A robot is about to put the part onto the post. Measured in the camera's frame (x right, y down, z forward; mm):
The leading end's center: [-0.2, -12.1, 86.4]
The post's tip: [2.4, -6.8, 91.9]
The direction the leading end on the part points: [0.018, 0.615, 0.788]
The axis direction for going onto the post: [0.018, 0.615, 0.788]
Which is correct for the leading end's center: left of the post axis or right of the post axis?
left
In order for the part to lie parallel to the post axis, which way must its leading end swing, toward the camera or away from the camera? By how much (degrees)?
0°
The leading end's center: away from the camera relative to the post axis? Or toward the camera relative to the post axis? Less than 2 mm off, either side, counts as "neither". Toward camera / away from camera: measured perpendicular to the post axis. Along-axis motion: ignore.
neither
